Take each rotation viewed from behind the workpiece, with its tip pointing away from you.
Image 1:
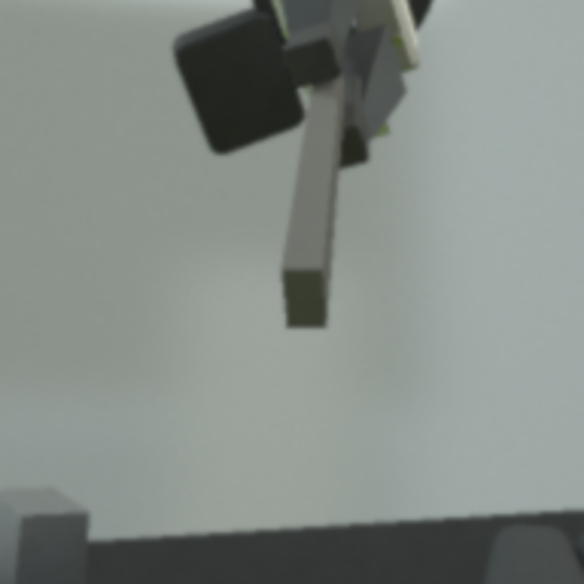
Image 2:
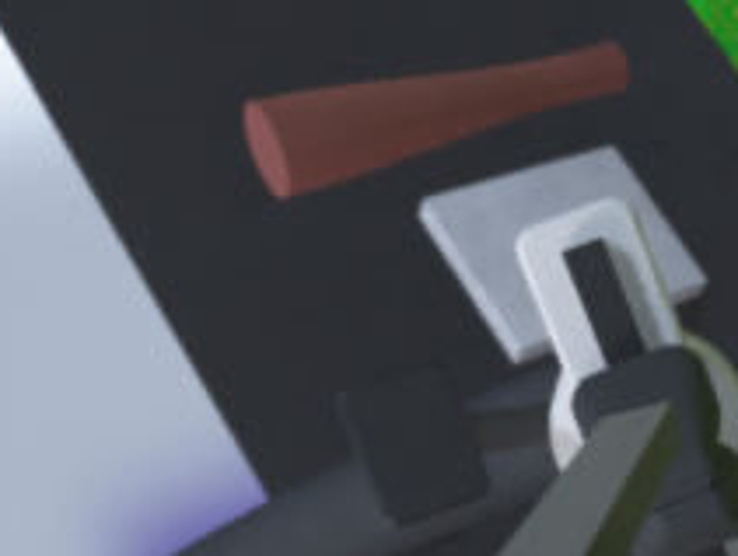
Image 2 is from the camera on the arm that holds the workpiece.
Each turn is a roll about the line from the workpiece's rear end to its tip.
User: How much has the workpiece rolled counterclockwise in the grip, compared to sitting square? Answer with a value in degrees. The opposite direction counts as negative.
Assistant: 14
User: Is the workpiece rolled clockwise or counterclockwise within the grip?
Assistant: Counterclockwise
